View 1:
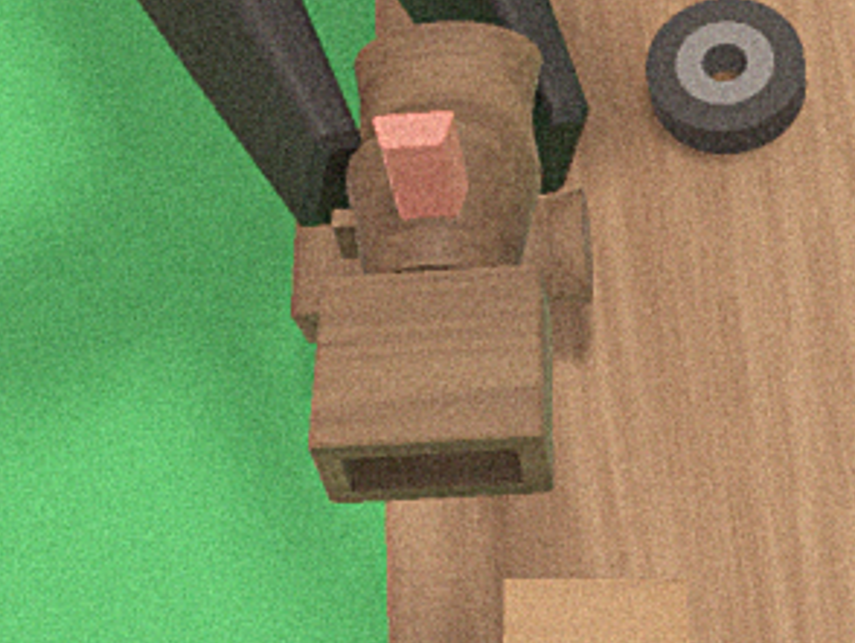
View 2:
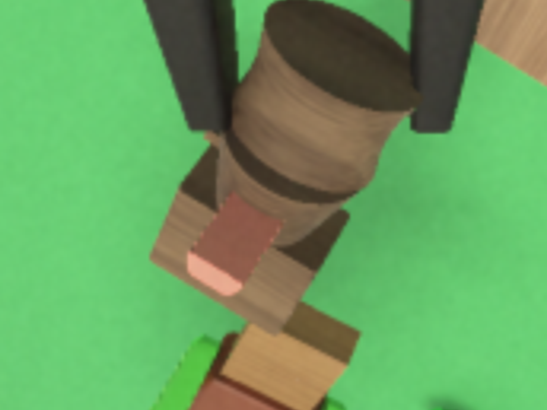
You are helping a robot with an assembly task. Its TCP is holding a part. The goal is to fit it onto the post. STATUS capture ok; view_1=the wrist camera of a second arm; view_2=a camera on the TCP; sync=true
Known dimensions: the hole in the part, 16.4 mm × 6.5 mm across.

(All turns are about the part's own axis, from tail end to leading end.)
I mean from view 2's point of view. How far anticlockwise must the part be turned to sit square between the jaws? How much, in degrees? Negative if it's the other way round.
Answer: 23

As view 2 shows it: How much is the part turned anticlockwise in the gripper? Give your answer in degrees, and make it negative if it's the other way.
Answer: -23

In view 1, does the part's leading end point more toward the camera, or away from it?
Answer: Toward
